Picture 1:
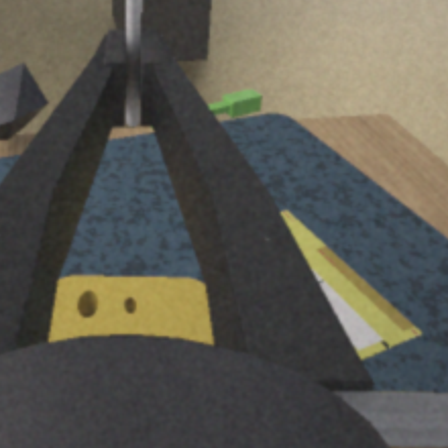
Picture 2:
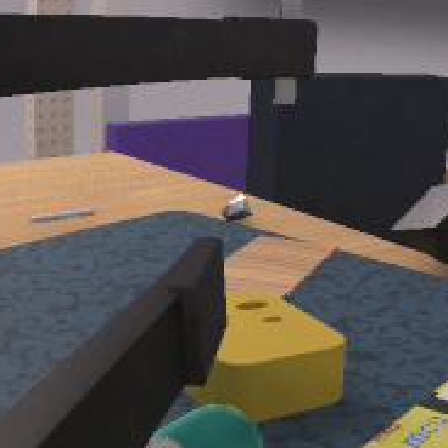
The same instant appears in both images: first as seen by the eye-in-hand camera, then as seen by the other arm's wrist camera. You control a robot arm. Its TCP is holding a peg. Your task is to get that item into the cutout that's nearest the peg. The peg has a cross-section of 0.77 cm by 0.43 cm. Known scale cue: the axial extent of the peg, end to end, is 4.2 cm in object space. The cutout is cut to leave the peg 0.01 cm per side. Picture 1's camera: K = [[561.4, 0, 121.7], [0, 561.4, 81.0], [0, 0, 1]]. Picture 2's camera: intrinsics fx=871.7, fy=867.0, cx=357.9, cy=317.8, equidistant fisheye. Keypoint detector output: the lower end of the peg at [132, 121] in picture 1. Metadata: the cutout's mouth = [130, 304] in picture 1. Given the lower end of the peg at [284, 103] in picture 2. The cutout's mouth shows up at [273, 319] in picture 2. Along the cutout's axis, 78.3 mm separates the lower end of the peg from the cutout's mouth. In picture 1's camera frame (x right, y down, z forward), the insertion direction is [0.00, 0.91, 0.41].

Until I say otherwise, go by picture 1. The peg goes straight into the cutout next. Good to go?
Yes. It's lined up and straight, so push it straight in.

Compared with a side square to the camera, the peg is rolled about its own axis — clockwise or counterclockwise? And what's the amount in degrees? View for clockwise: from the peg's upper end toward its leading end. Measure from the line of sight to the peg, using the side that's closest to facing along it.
Can't tell exactly from this view: probably between 18° clockwise and 13° counterclockwise. I'd look again from closer, or from another side.
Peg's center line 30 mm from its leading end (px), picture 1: [133, 32]
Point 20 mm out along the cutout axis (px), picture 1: [131, 263]
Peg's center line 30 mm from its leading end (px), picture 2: [290, 16]
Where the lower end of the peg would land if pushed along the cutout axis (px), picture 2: [273, 319]
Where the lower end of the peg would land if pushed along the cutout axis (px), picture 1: [130, 304]
